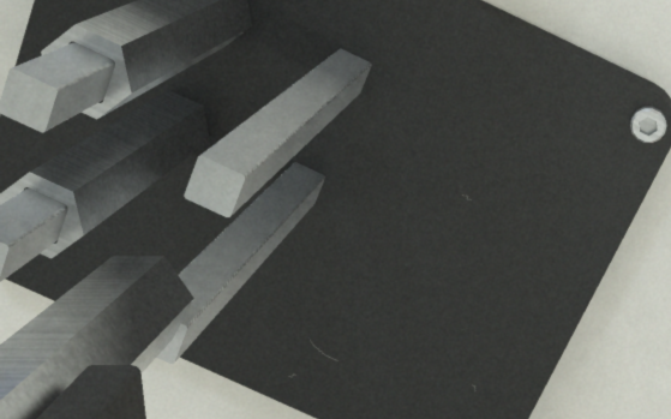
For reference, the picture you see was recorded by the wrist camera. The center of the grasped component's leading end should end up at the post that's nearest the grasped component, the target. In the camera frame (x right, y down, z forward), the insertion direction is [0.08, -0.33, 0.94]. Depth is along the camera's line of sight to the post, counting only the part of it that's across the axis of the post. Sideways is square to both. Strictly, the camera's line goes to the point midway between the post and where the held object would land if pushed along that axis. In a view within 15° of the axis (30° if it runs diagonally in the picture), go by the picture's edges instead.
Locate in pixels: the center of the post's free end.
(158, 336)

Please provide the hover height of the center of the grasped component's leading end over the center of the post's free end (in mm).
0.8 mm

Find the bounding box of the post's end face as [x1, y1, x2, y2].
[129, 306, 188, 365]

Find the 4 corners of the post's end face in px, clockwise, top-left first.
(143, 306), (188, 326), (173, 365), (129, 345)

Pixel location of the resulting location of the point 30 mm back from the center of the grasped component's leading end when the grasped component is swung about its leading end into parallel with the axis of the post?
(20, 414)

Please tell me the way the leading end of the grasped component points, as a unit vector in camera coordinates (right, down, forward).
[0.01, -0.27, 0.96]

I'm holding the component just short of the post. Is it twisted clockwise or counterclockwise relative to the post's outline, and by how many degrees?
Counterclockwise, 25 degrees.

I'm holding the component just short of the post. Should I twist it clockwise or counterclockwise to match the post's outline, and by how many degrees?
Clockwise, 25 degrees.

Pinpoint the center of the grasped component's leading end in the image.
(144, 297)

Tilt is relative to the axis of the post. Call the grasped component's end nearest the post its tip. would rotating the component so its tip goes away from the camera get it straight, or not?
no

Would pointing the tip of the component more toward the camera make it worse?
No
